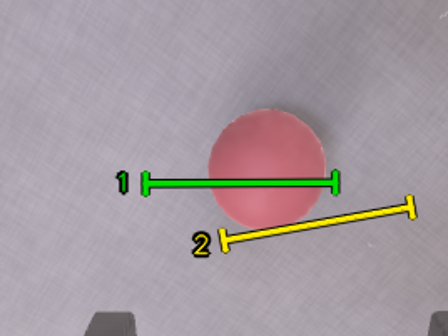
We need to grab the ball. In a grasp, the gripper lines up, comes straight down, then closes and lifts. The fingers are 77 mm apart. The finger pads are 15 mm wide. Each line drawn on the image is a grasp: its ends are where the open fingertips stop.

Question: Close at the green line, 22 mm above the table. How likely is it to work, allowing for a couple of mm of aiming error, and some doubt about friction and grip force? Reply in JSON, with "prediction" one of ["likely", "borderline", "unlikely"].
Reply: {"prediction": "likely"}
